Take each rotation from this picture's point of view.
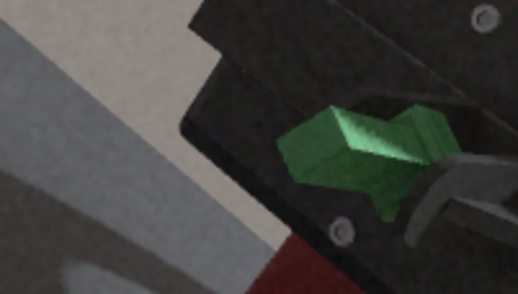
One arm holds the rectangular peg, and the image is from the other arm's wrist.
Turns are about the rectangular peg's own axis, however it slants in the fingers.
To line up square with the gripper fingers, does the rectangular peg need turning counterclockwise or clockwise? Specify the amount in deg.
Counterclockwise, 26°
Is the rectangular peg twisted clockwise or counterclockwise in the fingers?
Clockwise
